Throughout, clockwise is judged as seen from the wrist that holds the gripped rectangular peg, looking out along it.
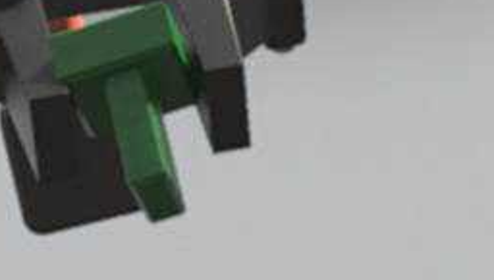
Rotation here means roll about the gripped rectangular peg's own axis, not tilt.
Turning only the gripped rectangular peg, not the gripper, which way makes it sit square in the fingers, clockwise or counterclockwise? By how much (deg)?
Counterclockwise, 14 degrees
